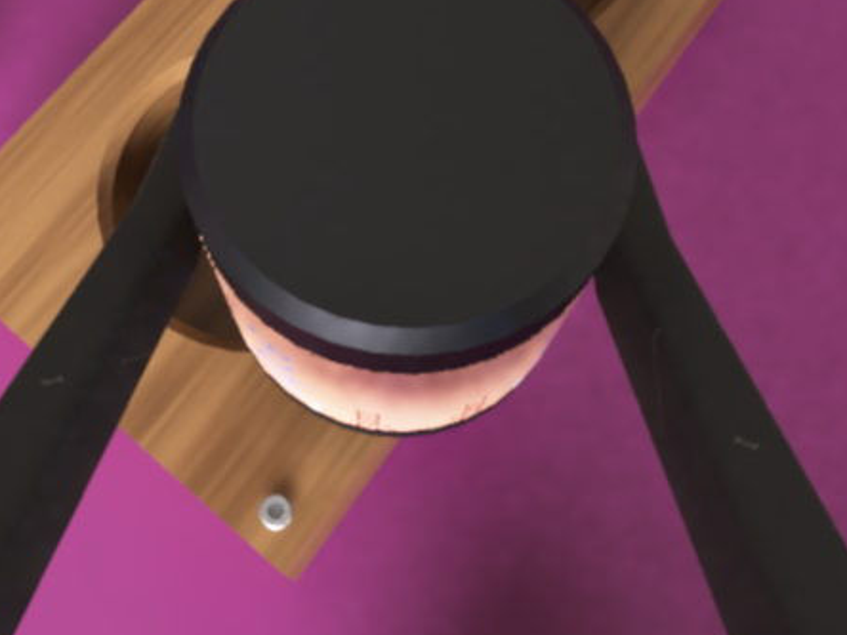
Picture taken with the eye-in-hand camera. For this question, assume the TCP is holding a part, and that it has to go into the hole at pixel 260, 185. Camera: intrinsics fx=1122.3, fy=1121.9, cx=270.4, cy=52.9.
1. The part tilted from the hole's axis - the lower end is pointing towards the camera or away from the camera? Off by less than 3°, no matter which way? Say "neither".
neither
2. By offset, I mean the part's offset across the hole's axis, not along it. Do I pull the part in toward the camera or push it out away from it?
Push it out away from the camera, 17.2 mm.
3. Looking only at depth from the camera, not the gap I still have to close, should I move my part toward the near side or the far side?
Toward the far side.
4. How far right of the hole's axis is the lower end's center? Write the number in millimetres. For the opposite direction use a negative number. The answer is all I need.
18.4
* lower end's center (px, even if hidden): [391, 270]
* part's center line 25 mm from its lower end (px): [396, 215]
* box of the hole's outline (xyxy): [109, 49, 414, 339]
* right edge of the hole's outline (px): [412, 169]
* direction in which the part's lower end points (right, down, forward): [0.08, 0.45, 0.89]
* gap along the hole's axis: 5.3 mm
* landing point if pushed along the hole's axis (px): [391, 280]
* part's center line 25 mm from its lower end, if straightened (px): [396, 215]
